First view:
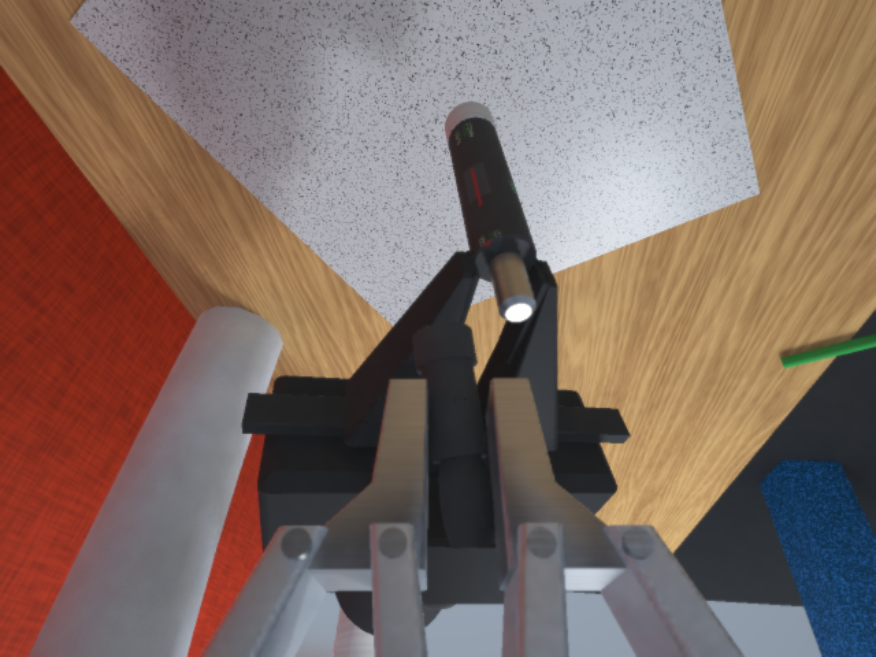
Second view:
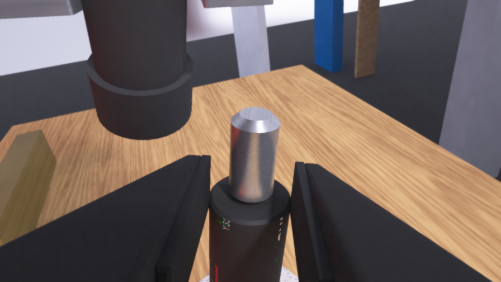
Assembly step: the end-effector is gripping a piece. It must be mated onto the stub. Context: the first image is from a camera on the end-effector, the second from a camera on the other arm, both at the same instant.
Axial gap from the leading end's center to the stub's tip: 2.4 mm
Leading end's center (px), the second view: [146, 109]
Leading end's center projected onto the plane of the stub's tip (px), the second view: [147, 123]
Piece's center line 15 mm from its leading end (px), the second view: [137, 15]
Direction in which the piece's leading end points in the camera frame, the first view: [-0.13, -0.92, 0.37]
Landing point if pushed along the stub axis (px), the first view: [441, 325]
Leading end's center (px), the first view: [442, 333]
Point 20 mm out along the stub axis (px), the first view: [537, 385]
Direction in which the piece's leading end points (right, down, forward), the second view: [-0.16, 0.69, 0.71]

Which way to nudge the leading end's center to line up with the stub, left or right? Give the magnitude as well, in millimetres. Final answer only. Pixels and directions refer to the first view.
Right, 18.2 mm

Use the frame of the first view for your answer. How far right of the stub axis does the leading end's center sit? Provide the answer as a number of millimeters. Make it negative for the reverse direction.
-18.2
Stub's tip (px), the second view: [256, 113]
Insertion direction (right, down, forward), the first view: [-0.08, -0.77, 0.64]
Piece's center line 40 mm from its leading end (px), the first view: [469, 518]

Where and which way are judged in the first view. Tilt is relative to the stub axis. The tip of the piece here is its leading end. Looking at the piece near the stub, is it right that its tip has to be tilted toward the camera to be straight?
No

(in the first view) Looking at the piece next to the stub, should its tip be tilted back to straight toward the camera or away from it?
Its tip should be tilted back away from the camera.
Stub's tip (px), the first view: [518, 313]

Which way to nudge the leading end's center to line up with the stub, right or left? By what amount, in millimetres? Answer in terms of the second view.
Right, 17.8 mm

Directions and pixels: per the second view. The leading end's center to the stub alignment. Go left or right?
Right
